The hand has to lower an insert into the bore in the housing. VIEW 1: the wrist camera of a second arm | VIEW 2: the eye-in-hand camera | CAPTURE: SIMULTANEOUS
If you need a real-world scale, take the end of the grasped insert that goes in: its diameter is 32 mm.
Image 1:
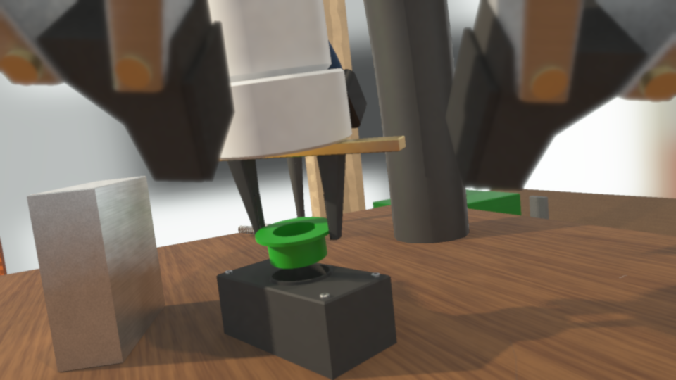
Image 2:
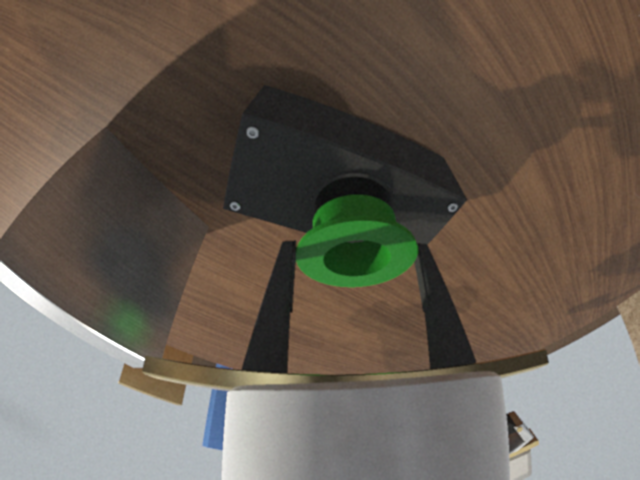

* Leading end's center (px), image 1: (298, 256)
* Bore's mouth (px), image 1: (300, 272)
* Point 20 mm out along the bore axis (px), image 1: (296, 237)
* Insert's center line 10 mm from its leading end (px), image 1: (296, 239)
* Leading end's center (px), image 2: (354, 224)
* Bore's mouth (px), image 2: (353, 209)
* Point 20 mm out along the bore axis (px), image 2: (356, 245)
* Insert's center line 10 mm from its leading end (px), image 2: (356, 245)
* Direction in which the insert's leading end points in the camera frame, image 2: [0.01, -0.81, 0.59]
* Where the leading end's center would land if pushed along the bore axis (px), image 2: (353, 209)
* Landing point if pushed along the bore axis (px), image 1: (300, 272)

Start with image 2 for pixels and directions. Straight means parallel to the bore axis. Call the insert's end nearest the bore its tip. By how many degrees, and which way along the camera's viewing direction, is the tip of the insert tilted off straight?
7.4° toward the camera

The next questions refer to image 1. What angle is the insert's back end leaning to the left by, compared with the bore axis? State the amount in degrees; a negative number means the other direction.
2.4

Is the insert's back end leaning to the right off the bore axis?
No

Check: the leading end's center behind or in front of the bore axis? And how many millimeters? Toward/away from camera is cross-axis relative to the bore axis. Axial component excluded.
0.1 mm behind
